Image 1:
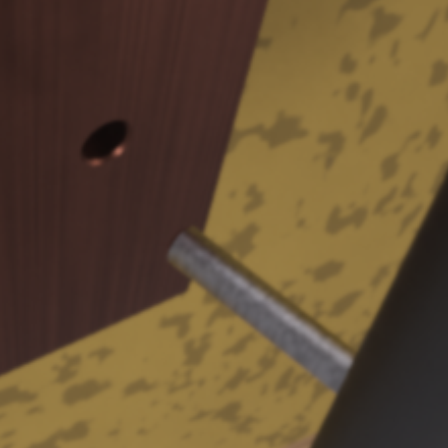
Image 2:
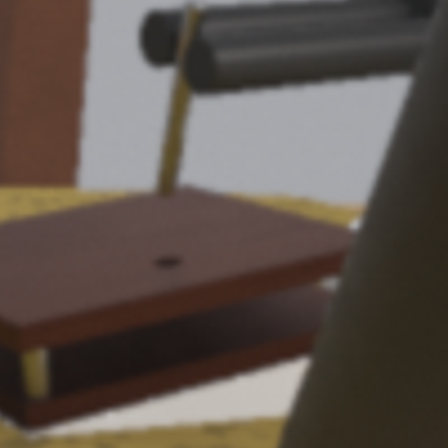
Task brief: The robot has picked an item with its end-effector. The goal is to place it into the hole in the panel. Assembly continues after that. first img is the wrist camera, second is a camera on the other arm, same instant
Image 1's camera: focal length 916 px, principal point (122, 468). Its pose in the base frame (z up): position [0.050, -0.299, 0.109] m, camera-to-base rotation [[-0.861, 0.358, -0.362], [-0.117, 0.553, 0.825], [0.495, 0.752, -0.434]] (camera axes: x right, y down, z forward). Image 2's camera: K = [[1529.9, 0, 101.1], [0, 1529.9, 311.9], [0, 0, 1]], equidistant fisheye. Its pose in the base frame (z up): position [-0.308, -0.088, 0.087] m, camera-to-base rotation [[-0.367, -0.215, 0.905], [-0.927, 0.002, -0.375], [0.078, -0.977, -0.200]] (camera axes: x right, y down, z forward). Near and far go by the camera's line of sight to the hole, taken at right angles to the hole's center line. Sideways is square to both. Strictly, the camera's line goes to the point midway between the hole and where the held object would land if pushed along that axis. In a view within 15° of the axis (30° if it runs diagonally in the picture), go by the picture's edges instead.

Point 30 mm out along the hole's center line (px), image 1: (238, 342)

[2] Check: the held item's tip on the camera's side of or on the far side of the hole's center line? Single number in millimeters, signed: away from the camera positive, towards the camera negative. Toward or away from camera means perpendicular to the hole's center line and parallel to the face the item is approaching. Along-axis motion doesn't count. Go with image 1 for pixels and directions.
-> 0

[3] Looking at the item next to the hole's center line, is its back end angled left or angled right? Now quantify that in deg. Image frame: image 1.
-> Right, 17°
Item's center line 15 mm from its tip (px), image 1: (276, 318)
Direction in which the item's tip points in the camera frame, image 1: [-0.73, -0.64, 0.25]

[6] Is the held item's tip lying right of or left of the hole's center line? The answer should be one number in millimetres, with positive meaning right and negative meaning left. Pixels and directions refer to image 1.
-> +1
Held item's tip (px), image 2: (165, 194)
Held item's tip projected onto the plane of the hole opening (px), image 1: (110, 141)
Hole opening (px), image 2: (168, 261)
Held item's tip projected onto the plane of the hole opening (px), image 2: (169, 262)
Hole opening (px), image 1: (106, 143)
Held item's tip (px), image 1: (176, 240)
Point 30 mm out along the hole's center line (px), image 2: (159, 129)
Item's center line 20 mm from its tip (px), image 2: (178, 111)
